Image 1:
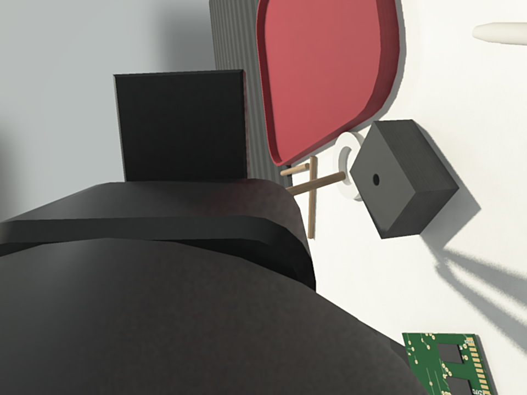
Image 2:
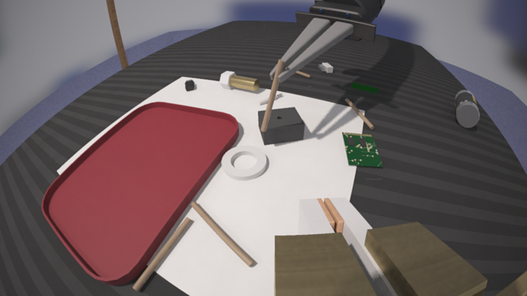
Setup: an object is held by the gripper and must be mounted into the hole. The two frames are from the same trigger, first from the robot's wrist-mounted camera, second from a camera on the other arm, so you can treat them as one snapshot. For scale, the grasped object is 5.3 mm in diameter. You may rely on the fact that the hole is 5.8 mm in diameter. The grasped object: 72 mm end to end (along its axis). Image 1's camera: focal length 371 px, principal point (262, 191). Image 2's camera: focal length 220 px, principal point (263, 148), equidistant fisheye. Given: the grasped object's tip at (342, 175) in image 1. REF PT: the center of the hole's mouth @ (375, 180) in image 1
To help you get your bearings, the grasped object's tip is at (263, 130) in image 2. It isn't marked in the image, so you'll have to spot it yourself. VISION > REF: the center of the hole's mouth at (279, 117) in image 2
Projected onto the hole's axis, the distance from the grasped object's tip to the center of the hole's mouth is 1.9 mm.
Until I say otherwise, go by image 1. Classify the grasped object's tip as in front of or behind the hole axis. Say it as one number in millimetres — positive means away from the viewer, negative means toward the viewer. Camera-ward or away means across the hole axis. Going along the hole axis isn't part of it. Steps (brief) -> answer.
Image 1: tip at (342, 175), hole at (375, 180)
Image 2: tip at (263, 130), hole at (279, 117)
Let g be the gap along the axis, d the offset away from image 1's camera, and s the offset downward in image 1
s ≈ -3.7 mm
In image 1 it looks 17.3 mm out along the axis: 0.86 g + 0.51 d + 0.01 s = 17.3
In image 2 it looks -12.8 mm out along the axis: 0.84 g - 0.5 d - 0.22 s = -12.8
Solving: g = 2.0 mm, d = 30.6 mm
Final answer: 30.6
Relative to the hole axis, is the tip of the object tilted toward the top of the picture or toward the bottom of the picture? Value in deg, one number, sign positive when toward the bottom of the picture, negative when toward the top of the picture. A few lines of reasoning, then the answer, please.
Tip at (342, 175)
30 mm back along its center line: (296, 190)
If it were straight, that would be at (292, 179)
The difference has a component of 10.9 px toward the bottom of the picture
At about 1.87 px/mm, that's 10.9 / 1.87 = 5.8 mm
Its back end leans asin(5.8 / 30) = 11° that way, so its tip points toward the top of the picture
Final answer: -11
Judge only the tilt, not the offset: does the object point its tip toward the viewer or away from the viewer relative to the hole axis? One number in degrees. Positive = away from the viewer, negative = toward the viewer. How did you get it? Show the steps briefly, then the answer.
If it were straight, the object would be seen about 64° from end-on
It's seen about 57° from end-on
Its back end leans 64 - 57 = 7° toward the viewer, so its tip points away from the viewer
Final answer: 7
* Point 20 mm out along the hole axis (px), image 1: (337, 183)
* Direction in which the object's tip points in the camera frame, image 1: [0.89, -0.27, 0.36]
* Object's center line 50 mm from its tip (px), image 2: (275, 84)
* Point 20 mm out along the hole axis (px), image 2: (280, 101)
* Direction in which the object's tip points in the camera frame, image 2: [-0.21, 0.75, 0.62]
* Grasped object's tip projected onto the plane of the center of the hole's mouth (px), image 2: (263, 131)
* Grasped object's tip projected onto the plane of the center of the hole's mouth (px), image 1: (346, 175)
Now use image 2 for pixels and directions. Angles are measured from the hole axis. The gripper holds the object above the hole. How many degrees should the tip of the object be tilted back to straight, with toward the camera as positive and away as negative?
-2°
